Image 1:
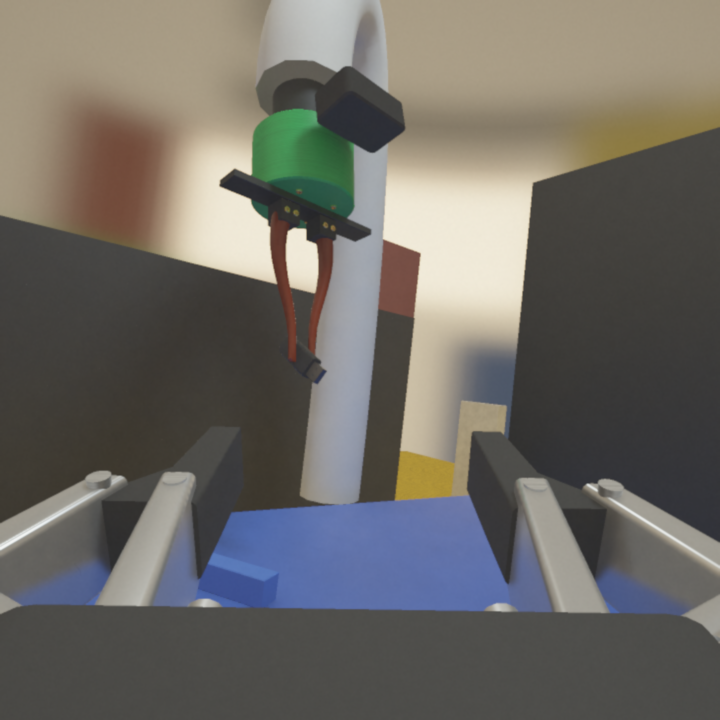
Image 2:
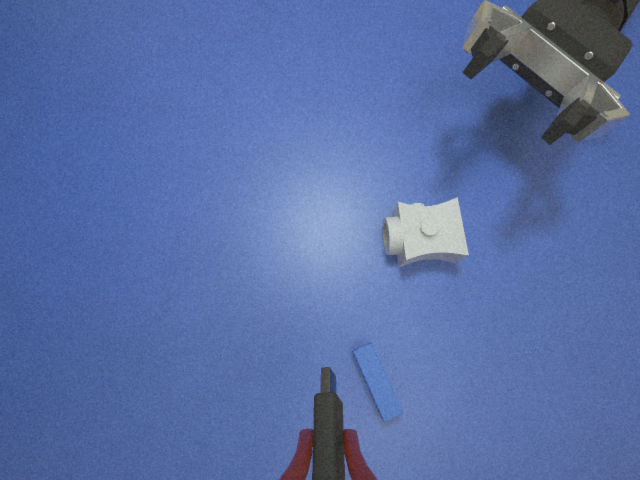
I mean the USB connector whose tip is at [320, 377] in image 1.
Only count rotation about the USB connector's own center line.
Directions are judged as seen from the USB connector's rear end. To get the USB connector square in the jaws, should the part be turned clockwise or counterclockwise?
Clockwise

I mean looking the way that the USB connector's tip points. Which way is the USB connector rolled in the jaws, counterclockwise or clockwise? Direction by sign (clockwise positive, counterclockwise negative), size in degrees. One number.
-14.7

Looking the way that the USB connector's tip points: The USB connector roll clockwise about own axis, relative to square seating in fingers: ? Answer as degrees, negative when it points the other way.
-14.7

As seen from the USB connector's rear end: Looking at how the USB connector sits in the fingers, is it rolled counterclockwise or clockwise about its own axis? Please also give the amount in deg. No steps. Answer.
Counterclockwise, 14.7 degrees
